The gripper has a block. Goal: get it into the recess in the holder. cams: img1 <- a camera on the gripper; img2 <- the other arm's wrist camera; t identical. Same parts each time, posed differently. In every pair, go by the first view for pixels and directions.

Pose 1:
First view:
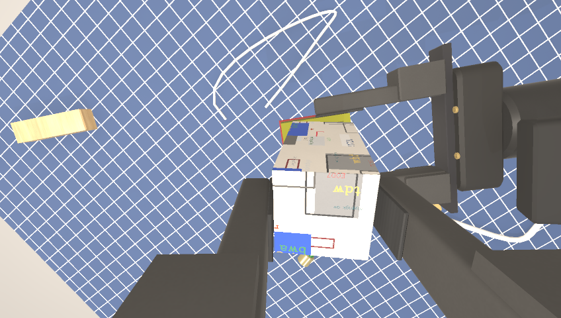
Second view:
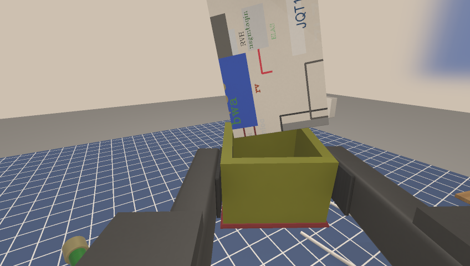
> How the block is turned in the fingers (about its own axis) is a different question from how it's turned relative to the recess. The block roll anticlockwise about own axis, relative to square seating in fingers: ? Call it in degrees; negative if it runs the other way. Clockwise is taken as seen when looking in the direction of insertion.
+1
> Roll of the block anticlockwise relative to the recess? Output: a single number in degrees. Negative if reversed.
-8
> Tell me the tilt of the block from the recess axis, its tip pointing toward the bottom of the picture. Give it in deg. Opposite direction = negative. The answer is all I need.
-12
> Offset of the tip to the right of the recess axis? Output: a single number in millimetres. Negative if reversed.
-0.4
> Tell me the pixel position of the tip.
(321, 149)

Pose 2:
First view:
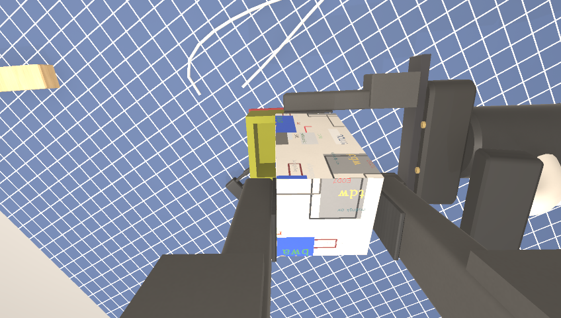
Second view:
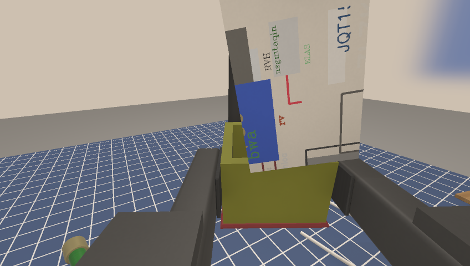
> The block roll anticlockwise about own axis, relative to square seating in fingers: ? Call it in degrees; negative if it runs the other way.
0
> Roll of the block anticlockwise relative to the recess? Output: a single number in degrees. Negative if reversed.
-2
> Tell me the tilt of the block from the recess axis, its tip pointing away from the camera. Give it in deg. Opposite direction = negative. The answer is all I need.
-9
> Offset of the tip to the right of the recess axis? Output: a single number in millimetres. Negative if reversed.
+16.9
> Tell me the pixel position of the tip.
(304, 141)

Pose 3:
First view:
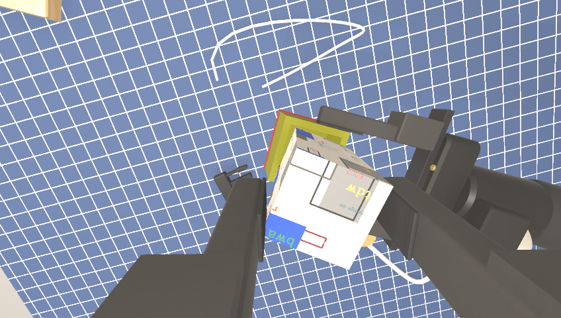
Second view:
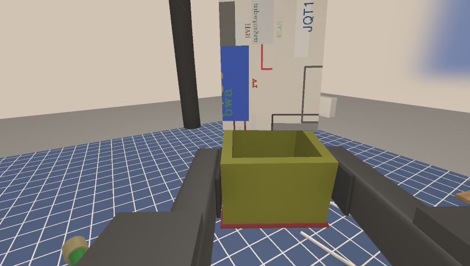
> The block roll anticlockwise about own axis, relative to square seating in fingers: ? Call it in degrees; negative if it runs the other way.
-22
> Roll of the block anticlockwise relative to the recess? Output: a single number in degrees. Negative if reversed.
-6
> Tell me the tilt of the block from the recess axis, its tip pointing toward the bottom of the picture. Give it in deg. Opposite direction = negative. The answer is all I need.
+2
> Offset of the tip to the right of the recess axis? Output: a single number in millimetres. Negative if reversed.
-0.6
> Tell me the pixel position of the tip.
(311, 163)

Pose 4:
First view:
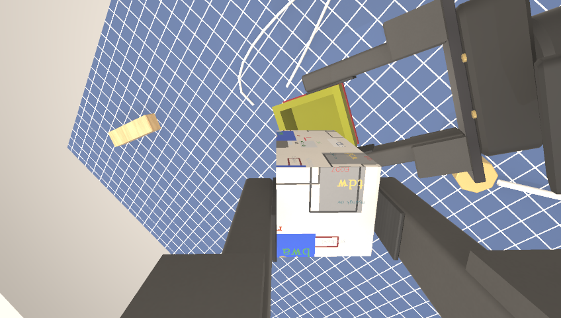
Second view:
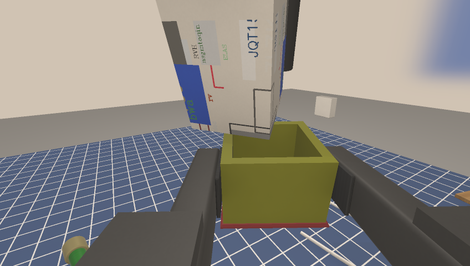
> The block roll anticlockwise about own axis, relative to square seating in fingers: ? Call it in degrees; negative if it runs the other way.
0
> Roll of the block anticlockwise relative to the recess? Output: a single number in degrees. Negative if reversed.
-19
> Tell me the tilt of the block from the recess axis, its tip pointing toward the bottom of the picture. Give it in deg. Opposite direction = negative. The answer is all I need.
+1
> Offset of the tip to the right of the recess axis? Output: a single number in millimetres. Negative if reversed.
-3.9
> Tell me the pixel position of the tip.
(304, 157)
